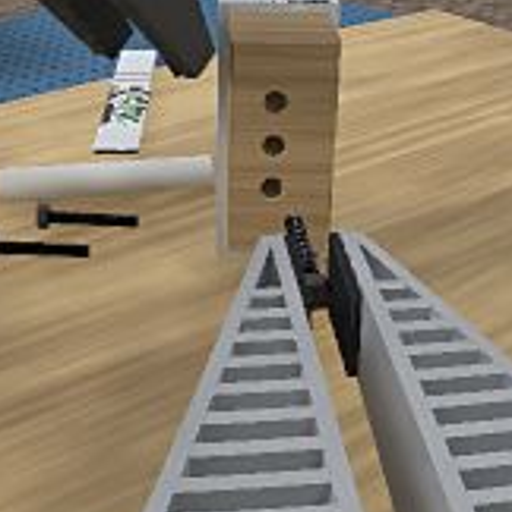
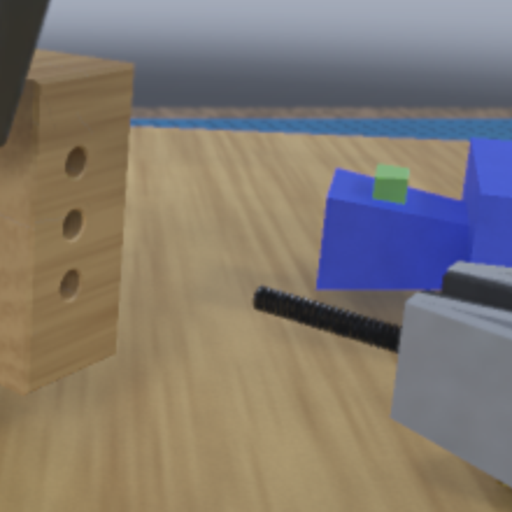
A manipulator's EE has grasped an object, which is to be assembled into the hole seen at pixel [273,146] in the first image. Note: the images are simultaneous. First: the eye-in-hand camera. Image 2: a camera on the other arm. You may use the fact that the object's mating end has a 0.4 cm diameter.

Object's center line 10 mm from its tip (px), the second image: [325, 317]
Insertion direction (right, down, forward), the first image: [0.00, -0.43, 0.90]
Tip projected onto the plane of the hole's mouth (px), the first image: [283, 159]
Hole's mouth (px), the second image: [74, 225]
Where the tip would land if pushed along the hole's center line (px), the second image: [82, 240]
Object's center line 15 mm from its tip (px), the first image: [303, 257]
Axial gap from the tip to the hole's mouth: 33.2 mm
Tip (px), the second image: [258, 297]
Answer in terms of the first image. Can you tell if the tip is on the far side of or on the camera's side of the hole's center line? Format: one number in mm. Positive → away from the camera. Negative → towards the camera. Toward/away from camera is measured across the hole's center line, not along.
3.6
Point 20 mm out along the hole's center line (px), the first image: [278, 181]
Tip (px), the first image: [293, 222]
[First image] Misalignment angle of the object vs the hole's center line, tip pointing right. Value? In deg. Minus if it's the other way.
-3
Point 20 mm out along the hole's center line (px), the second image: [174, 256]
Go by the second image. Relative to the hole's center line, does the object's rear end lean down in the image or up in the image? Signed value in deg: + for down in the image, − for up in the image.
-1
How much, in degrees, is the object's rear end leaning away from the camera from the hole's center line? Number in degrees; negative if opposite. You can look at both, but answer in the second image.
3
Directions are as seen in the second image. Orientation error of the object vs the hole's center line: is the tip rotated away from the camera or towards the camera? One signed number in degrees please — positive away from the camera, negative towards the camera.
-3
